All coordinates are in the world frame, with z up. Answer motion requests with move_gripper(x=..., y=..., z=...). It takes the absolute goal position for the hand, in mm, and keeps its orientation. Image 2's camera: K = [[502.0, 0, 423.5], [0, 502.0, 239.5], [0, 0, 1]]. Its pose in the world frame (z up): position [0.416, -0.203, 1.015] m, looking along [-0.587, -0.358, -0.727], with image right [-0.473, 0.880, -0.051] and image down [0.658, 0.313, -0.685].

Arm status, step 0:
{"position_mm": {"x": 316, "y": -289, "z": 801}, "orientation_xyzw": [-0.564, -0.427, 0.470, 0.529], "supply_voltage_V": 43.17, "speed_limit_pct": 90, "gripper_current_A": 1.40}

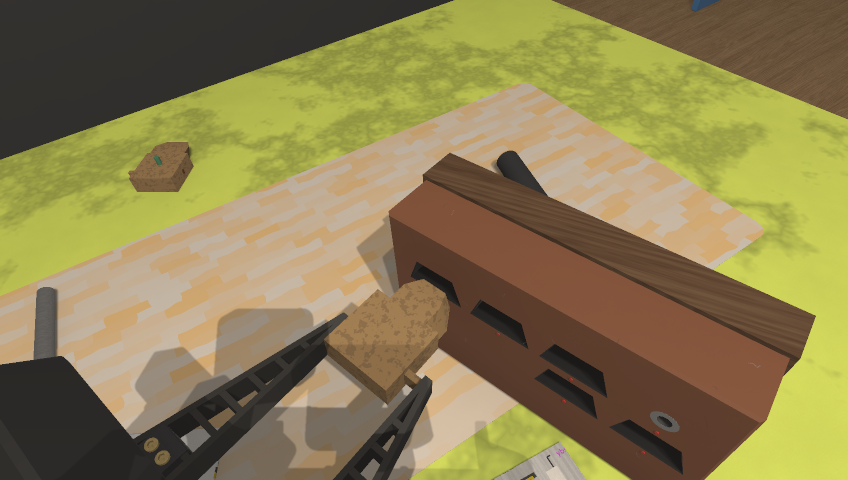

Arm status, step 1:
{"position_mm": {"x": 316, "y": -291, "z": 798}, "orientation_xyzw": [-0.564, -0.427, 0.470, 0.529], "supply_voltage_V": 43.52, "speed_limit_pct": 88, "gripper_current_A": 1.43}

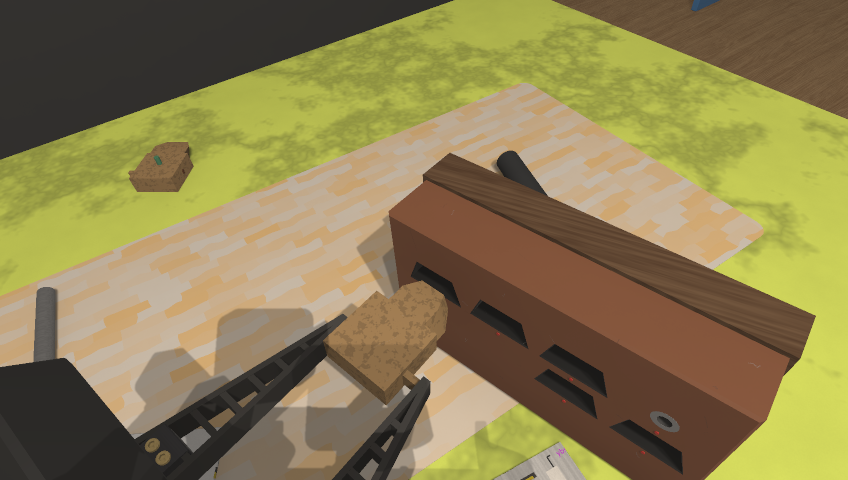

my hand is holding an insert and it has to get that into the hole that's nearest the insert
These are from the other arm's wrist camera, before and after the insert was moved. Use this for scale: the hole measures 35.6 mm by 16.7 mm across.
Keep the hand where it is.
move_gripper(x=316, y=-291, z=798)

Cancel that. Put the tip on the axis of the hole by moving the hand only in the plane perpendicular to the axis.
move_gripper(x=315, y=-298, z=792)
